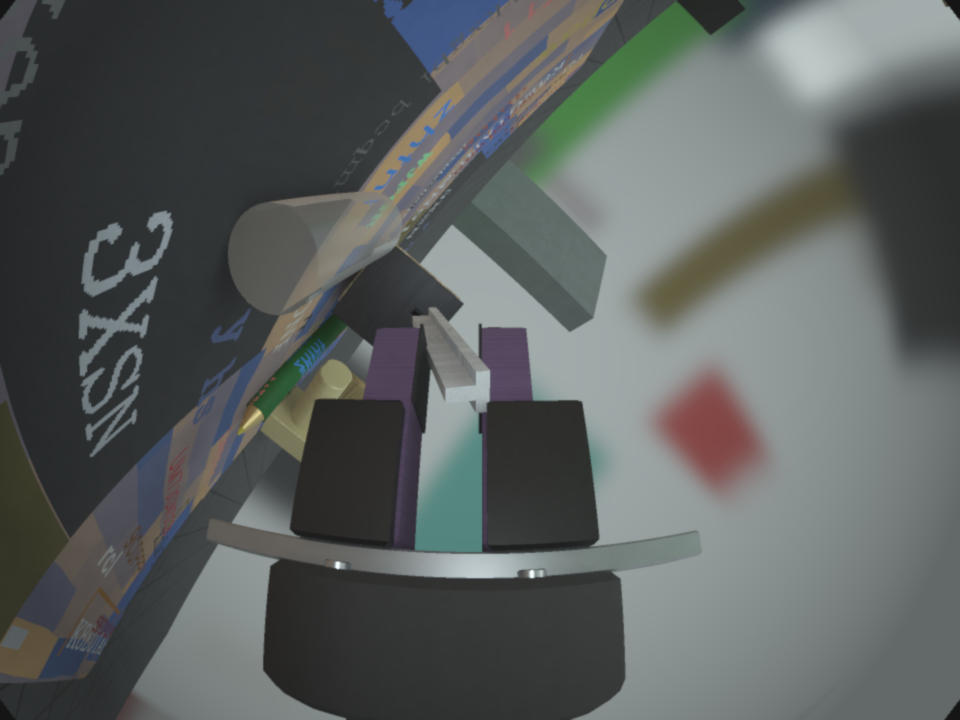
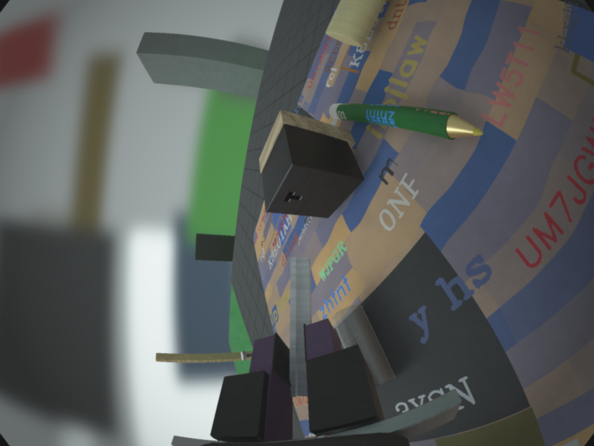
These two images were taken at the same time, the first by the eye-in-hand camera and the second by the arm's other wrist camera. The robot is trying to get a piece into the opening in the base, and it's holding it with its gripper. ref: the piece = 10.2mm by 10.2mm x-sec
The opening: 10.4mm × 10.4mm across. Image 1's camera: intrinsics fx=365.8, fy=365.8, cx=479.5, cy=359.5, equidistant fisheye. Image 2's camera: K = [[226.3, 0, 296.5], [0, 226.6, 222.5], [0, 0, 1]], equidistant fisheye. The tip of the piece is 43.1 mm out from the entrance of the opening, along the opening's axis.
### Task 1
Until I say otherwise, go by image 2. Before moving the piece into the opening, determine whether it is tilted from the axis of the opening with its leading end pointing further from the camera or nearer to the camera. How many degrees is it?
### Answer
further, 4°

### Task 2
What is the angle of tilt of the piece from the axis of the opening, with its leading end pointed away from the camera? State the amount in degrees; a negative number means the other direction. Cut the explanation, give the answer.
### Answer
4

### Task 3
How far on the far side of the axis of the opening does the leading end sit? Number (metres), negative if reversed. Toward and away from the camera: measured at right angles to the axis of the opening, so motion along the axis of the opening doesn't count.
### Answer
0.004

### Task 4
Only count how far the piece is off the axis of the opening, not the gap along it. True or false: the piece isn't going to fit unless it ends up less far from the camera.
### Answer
True

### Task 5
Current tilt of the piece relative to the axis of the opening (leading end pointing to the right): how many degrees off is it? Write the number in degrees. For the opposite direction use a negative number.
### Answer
9

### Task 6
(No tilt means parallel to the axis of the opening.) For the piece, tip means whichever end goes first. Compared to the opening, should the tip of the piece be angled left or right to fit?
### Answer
Left.

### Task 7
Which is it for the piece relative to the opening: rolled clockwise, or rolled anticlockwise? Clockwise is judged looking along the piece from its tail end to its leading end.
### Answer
anticlockwise

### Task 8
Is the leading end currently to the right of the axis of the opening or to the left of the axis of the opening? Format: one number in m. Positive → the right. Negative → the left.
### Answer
-0.002

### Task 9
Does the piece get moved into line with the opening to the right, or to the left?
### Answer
right
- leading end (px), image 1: (424, 319)
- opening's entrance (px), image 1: (420, 317)
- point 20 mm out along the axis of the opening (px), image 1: (419, 321)
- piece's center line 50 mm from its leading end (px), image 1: (444, 354)
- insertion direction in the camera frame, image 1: [-0.13, -0.23, 0.97]
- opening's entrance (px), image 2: (293, 197)
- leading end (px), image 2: (301, 259)
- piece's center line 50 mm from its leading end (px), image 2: (301, 343)
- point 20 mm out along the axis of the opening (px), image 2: (298, 222)
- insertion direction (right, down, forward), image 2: [-0.16, -0.86, 0.49]
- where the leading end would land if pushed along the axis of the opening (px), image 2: (291, 201)
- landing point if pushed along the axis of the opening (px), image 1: (426, 310)

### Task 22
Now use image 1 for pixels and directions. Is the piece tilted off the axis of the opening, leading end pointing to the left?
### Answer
yes

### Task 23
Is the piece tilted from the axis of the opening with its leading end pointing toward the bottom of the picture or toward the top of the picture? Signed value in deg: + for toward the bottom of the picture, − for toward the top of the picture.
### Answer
-5

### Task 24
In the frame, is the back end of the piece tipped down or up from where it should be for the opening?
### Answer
down

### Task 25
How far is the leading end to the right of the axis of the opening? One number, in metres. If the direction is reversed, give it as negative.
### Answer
0.003
